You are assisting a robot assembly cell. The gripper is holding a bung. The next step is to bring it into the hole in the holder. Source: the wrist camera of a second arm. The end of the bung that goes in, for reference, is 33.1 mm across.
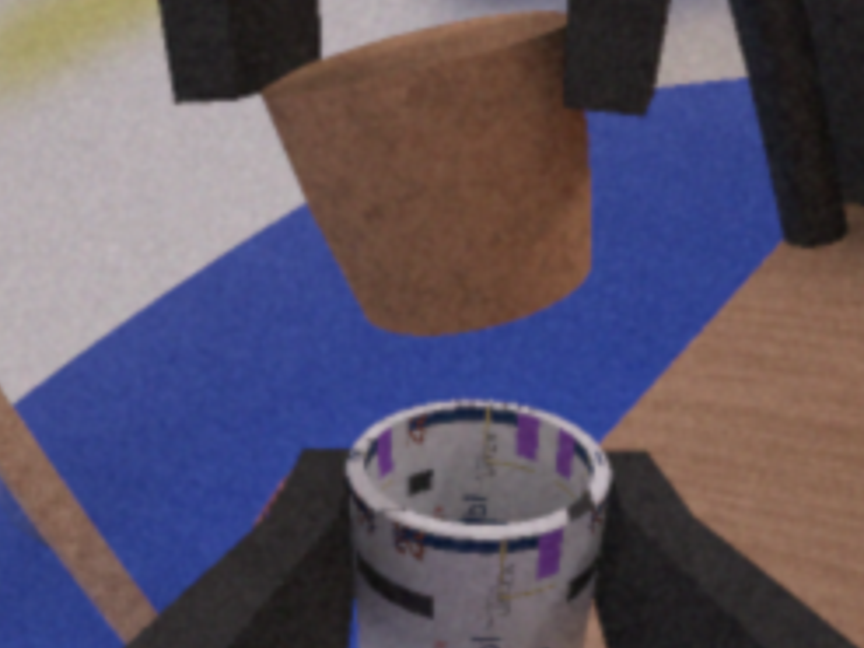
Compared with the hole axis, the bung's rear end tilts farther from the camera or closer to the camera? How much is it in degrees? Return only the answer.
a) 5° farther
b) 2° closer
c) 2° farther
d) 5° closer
d
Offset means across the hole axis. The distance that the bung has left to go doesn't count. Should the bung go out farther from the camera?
Yes
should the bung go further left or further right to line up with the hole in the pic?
further right
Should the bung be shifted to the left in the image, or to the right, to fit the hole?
It should be shifted to the right.
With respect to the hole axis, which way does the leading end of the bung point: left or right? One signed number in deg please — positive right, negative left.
14
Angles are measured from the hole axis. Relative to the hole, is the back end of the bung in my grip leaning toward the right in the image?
No
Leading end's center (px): x=475, y=277
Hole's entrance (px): x=479, y=459
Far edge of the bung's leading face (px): x=474, y=236
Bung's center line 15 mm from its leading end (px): x=446, y=164
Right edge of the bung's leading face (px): x=590, y=257
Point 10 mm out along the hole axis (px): x=481, y=397
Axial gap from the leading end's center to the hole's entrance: 30 mm
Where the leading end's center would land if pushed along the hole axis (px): x=469, y=482
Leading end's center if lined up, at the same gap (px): x=486, y=262
